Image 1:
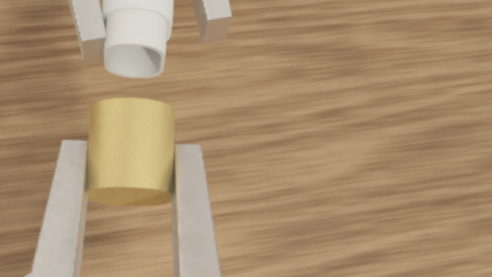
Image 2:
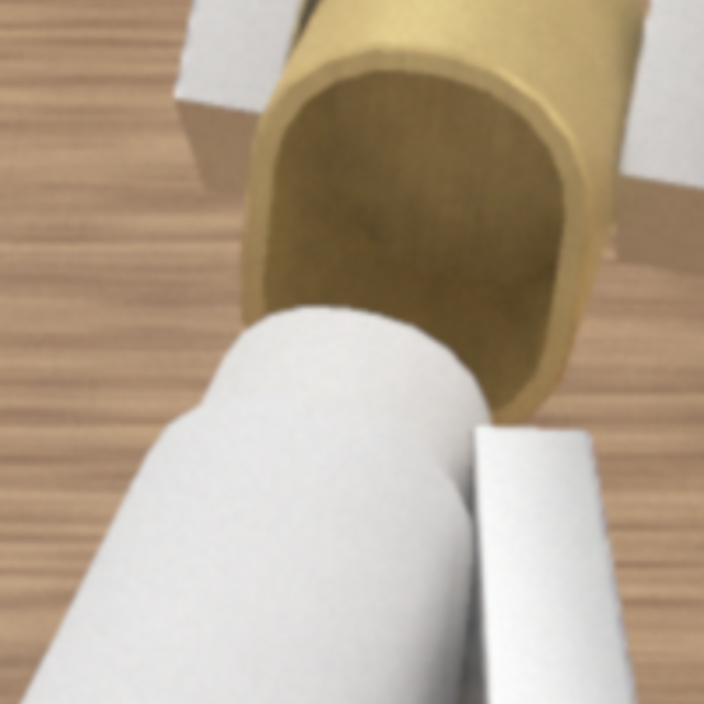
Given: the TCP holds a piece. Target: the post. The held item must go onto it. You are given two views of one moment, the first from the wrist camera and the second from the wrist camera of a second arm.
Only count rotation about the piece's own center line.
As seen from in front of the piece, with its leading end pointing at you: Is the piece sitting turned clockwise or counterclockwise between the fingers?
clockwise
